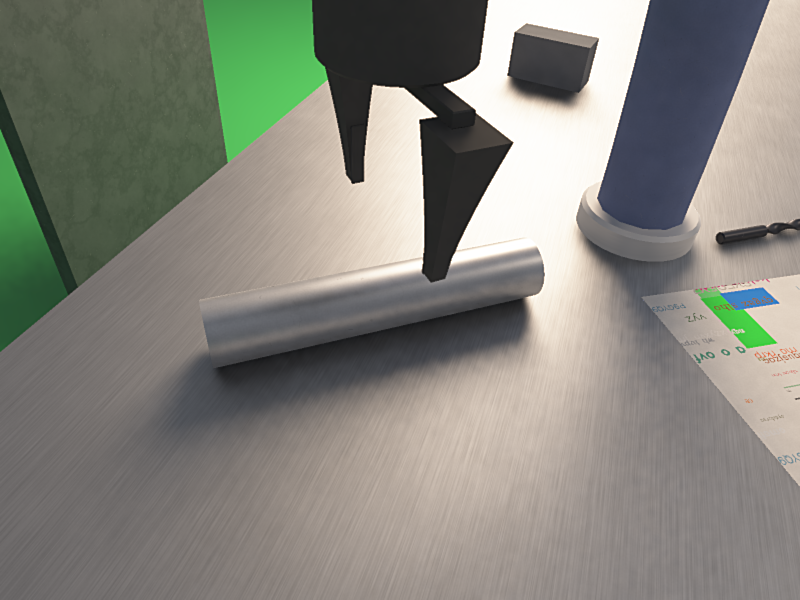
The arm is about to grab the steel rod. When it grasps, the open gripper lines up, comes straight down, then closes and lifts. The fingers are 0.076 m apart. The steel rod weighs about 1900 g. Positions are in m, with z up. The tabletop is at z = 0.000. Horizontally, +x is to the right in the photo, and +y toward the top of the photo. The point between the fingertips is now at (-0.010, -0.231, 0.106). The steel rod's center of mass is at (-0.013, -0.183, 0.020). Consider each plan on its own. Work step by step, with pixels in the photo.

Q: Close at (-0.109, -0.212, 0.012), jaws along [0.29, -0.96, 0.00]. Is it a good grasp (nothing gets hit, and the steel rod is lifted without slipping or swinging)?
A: Open fingertips: (208, 292) and (217, 382)
Their height above the table: 0.012 m
Way in: clear.
The fingers overlap it by 0.027 m from their tips.
Width at the pads: 0.039 m
Once gripped, the pads press on it head-on.
Weight: about 1900 g
Center of mass: (380, 297), 0.102 m horizontally from the middle of where it's gripped
That's more twist than the pads can resist.
Answer: No

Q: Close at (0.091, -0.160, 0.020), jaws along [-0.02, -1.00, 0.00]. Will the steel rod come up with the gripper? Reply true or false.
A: Open fingertips: (551, 319) and (533, 245)
Their height above the table: 0.020 m
Way in: clear.
The fingers overlap it by 0.016 m from their tips.
They meet a corner or a slope.
That's too steep for friction to hold.
Answer: false
